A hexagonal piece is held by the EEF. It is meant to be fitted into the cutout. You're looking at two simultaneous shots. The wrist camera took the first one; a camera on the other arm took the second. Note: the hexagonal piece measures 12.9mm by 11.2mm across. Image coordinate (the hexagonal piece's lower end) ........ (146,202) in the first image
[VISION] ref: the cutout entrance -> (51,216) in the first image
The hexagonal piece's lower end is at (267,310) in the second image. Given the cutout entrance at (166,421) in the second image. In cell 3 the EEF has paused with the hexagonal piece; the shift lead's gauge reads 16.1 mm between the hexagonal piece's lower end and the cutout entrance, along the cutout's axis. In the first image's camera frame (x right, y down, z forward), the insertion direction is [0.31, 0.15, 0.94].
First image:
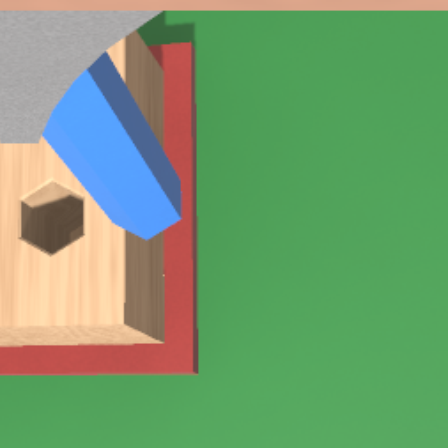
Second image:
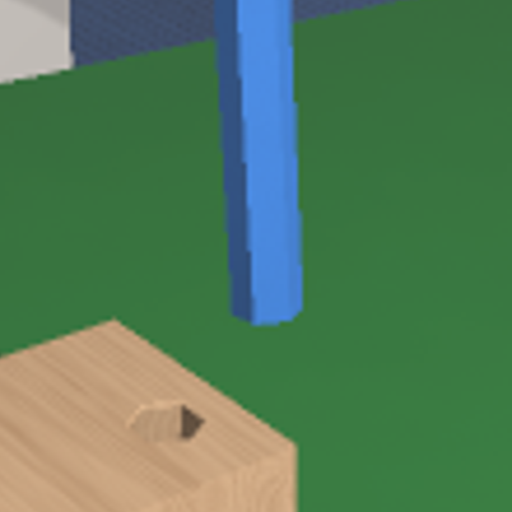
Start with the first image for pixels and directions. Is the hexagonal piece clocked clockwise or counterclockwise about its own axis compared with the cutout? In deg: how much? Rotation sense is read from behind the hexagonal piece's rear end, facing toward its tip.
1 degree counterclockwise
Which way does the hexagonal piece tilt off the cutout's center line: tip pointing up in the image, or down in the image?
down
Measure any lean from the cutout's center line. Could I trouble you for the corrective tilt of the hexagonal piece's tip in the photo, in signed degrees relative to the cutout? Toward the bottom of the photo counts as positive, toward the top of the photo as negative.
-6°
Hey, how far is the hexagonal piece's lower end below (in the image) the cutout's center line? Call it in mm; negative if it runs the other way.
2.0
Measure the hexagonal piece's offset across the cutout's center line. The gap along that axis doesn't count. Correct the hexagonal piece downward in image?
No
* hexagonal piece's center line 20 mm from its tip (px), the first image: (119,161)
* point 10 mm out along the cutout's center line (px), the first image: (34,205)
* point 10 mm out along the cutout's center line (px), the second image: (165,372)
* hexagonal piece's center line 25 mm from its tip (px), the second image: (260,178)
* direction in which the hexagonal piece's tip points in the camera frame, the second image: [0.05, 0.94, 0.35]
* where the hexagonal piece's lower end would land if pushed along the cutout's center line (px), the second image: (266,389)
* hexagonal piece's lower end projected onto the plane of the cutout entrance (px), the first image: (166,220)
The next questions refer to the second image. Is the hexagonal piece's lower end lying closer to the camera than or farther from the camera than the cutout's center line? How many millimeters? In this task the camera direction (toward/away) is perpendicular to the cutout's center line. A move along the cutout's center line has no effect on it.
11.1 mm farther
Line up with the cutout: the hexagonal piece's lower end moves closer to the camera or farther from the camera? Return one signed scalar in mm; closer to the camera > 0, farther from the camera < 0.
11.1
